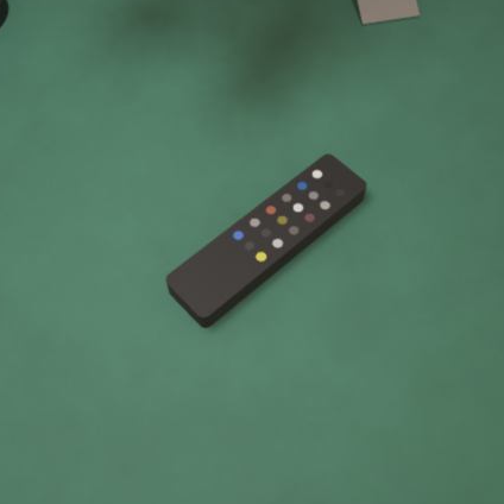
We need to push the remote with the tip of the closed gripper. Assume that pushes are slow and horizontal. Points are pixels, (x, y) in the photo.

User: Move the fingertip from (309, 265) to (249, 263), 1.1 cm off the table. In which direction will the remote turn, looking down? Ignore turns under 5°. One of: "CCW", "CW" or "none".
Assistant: CW
